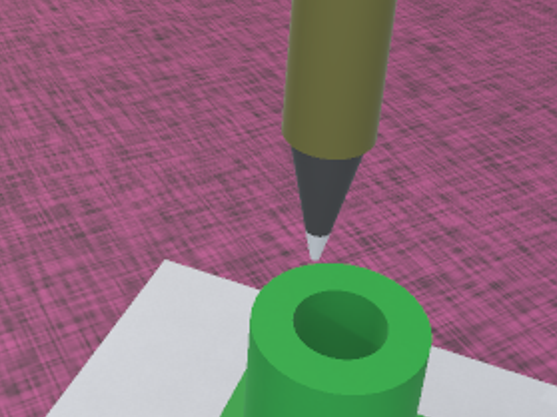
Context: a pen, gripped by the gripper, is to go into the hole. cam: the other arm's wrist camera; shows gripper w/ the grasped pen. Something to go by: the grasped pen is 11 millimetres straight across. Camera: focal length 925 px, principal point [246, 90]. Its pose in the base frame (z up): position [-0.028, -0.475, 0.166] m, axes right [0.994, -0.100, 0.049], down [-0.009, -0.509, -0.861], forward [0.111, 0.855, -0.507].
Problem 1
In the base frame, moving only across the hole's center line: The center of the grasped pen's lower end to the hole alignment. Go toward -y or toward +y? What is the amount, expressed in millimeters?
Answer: +y, 1.8 mm

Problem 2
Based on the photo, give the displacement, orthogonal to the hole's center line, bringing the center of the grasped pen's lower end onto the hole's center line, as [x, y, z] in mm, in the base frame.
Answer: [5.0, 1.8, 0.0]

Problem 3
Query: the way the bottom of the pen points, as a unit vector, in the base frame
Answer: [0.00, 0.01, -1.00]

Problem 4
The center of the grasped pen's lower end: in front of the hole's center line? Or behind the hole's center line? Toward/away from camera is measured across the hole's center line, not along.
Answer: in front
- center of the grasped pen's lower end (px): [314, 257]
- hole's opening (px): [340, 323]
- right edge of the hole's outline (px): [388, 330]
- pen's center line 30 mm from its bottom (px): [338, 46]
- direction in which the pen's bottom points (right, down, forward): [-0.05, 0.86, 0.51]

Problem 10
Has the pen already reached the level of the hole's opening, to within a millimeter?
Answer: no
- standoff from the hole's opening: 13.3 mm
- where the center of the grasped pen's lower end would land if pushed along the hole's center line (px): [306, 334]
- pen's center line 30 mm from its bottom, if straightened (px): [338, 45]
